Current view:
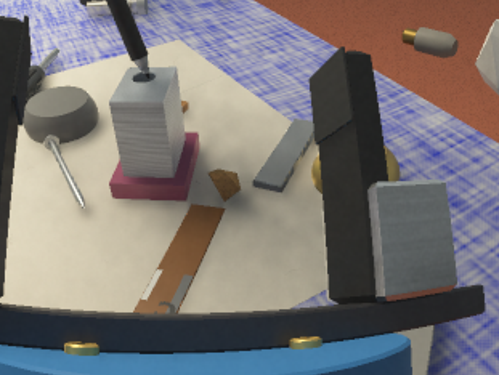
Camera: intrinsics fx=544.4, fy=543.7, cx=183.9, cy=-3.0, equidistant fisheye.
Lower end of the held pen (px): (148, 78)
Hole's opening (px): (143, 77)
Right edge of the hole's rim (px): (155, 75)
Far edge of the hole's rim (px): (143, 72)
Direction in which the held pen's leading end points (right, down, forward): [0.37, 0.92, 0.07]
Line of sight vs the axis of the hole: 64 deg
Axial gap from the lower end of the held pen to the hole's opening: 1.8 mm
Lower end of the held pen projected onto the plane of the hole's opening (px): (149, 81)
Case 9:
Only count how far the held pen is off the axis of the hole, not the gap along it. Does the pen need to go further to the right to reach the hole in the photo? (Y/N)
N
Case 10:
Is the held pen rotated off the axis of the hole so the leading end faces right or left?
Right
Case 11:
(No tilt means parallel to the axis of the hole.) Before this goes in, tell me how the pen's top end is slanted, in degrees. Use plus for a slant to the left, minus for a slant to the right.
+14°
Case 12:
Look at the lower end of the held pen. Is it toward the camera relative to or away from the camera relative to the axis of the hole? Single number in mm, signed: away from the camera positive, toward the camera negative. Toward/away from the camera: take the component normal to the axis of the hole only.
-6.2
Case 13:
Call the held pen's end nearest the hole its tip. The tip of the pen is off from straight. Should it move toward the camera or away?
away
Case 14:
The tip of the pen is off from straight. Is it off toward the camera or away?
toward
